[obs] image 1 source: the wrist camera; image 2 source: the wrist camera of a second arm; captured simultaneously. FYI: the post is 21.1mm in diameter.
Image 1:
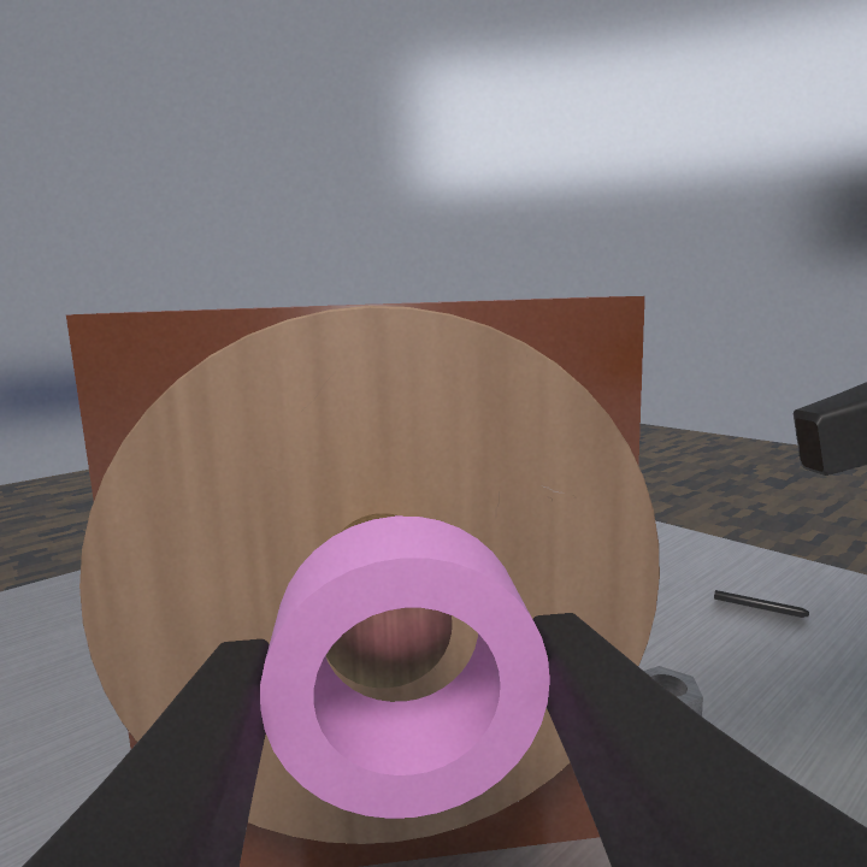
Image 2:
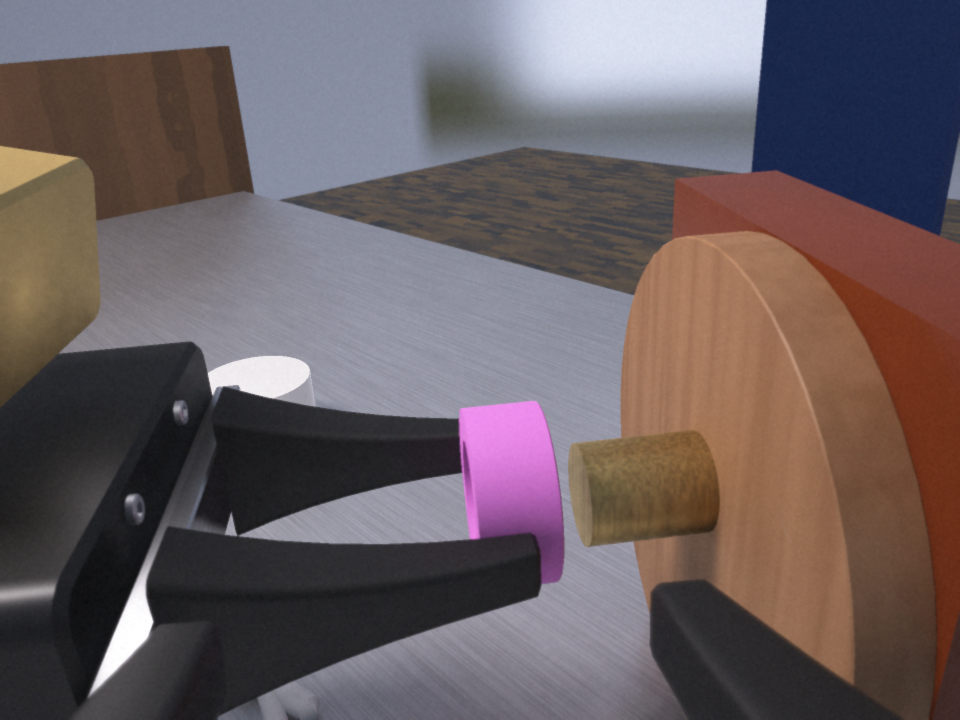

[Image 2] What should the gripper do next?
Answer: Move the held spacer 2 mm toward the bottom of the picture and 4 mm to the far side. Then guide it straight on.
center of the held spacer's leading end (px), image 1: [401, 631]
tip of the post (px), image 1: [386, 628]
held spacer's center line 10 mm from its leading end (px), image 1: [405, 670]
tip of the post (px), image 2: [579, 494]
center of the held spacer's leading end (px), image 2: [545, 489]
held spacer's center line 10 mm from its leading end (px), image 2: [495, 495]
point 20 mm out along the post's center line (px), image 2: [482, 505]
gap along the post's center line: 7 mm
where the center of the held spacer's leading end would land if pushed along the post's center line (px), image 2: [581, 485]
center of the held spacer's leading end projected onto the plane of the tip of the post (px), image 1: [398, 607]
